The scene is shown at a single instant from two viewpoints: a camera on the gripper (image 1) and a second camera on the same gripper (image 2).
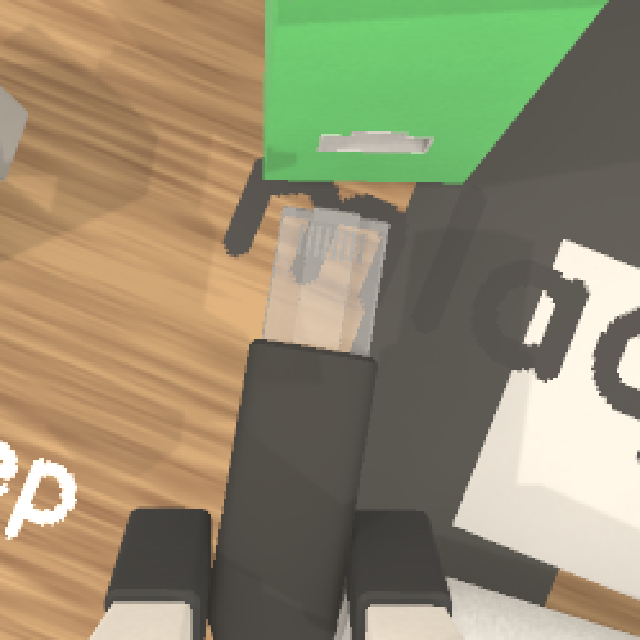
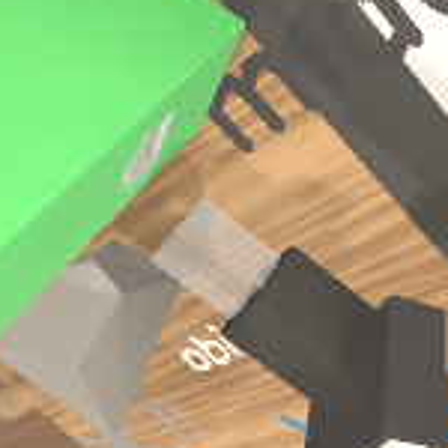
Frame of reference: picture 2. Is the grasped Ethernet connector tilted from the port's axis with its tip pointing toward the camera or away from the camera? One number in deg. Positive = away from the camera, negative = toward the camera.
-6.6

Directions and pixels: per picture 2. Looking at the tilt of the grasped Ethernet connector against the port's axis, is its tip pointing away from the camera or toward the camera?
Toward
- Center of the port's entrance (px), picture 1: [374, 144]
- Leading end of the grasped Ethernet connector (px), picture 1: [335, 218]
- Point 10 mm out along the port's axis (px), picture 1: [374, 230]
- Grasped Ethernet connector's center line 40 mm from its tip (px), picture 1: [277, 581]
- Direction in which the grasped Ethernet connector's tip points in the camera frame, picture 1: [0.16, -0.98, 0.08]
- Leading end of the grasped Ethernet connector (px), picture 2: [176, 228]
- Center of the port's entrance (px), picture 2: [149, 151]
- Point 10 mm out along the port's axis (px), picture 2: [206, 187]
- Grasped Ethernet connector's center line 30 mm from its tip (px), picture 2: [331, 345]
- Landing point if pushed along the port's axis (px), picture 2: [120, 193]
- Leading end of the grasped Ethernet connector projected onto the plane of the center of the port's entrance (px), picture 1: [335, 131]
